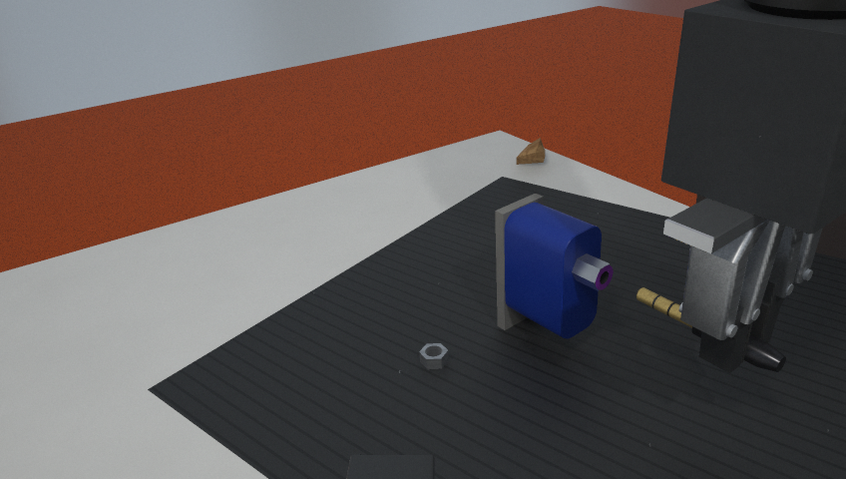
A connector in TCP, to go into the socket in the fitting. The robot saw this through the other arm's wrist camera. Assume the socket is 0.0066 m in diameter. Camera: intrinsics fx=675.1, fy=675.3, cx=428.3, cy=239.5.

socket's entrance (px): (604, 277)
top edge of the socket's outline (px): (607, 271)
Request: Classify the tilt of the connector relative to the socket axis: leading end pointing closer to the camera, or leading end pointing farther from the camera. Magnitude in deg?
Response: 1 degree closer
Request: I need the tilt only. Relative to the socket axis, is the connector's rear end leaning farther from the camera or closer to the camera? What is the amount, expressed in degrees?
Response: 1 degree farther
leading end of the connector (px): (639, 293)
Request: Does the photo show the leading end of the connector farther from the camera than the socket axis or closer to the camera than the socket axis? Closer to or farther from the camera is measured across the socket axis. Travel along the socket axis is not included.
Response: farther
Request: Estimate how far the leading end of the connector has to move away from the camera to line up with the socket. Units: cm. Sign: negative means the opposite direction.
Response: -0.24
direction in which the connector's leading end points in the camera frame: [-0.62, -0.37, 0.70]
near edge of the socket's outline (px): (600, 276)
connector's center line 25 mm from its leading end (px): (688, 317)
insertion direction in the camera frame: [-0.62, -0.33, 0.71]
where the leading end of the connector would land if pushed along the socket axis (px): (607, 278)
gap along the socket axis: 1.79 cm
